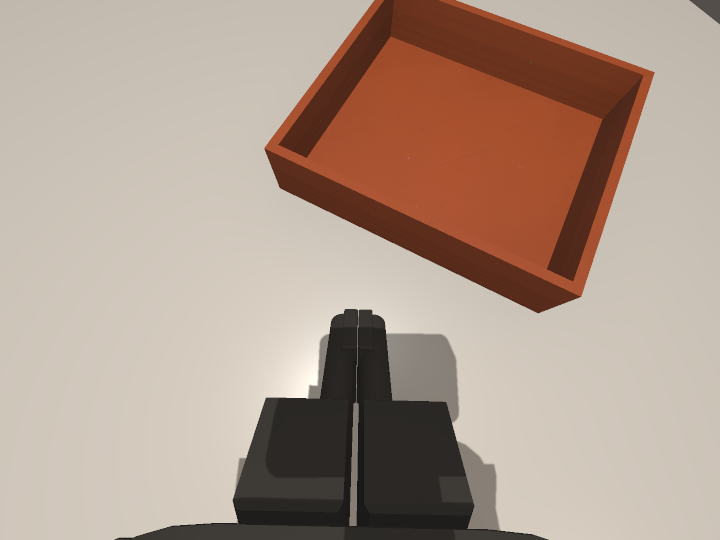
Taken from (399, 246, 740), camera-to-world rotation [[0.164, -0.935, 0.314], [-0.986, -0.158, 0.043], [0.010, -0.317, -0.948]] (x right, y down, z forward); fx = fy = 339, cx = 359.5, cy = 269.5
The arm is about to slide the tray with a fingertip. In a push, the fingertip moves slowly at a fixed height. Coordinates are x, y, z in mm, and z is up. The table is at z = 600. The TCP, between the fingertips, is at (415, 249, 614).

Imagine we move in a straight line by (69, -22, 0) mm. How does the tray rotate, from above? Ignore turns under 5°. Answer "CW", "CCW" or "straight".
straight

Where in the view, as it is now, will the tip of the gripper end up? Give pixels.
(434, 184)

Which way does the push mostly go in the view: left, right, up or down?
up

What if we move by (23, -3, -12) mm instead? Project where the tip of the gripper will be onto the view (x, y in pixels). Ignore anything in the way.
(373, 287)

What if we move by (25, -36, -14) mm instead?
(452, 296)

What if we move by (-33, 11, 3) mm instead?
(309, 427)
